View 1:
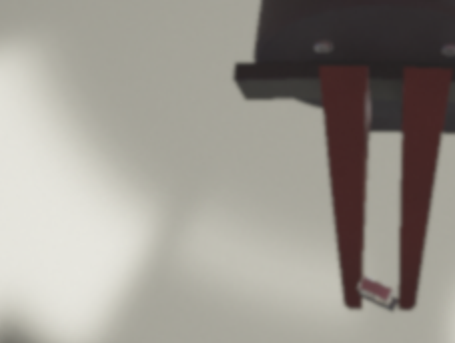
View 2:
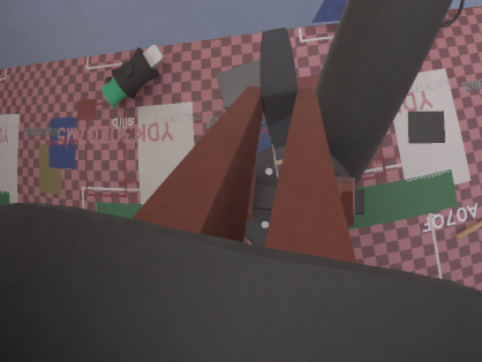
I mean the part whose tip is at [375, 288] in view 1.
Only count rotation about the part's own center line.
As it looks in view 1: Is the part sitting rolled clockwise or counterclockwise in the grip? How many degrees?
clockwise, 24.0°
